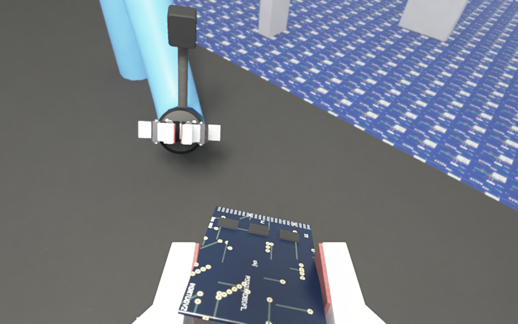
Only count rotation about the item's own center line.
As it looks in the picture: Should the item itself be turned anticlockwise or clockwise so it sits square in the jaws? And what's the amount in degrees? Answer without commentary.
anticlockwise, 11°
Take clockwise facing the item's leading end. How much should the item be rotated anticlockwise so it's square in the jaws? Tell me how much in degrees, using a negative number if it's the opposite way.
-11
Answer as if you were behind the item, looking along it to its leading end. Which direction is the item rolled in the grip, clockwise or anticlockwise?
clockwise
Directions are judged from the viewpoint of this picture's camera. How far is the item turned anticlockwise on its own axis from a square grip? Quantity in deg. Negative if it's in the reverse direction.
-11
